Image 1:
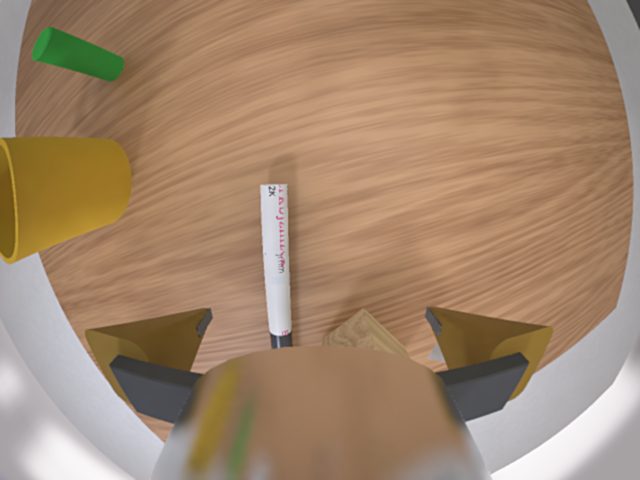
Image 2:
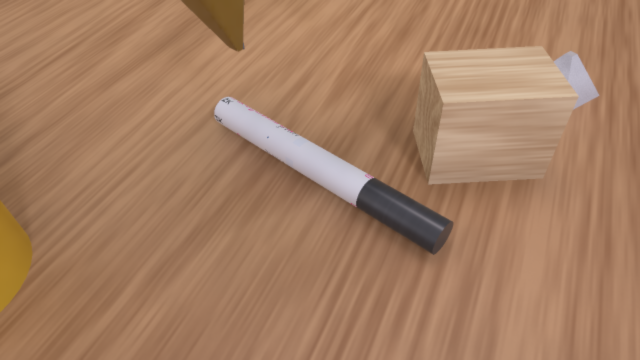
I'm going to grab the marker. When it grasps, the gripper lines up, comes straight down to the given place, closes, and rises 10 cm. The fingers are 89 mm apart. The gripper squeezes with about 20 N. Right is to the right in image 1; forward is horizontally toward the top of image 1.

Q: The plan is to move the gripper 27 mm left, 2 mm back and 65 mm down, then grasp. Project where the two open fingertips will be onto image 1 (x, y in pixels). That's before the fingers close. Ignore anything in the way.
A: [212, 262] and [346, 262]

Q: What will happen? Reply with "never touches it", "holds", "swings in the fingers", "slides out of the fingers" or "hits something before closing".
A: holds

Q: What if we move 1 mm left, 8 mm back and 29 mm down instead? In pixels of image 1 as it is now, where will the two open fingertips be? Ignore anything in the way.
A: [232, 296] and [401, 295]

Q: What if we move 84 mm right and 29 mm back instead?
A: [402, 364] and [533, 336]
